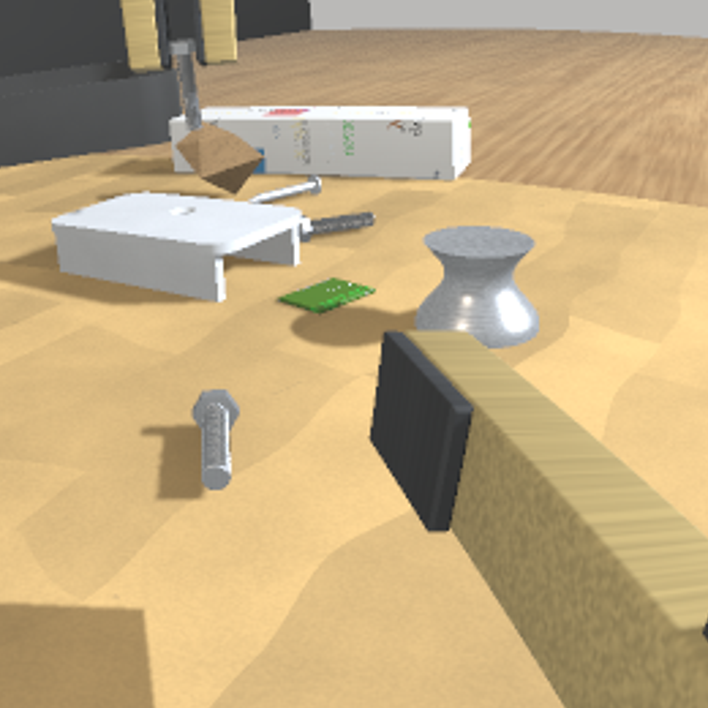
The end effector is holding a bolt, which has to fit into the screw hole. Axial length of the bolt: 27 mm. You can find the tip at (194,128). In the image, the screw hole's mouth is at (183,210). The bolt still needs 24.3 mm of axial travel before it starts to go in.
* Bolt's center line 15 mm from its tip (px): (187,79)
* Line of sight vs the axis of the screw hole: 77°
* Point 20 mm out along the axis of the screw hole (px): (176,145)
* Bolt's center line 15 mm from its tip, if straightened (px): (189,78)
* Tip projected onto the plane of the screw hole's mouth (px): (202,206)
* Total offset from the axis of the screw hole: 6.6 mm
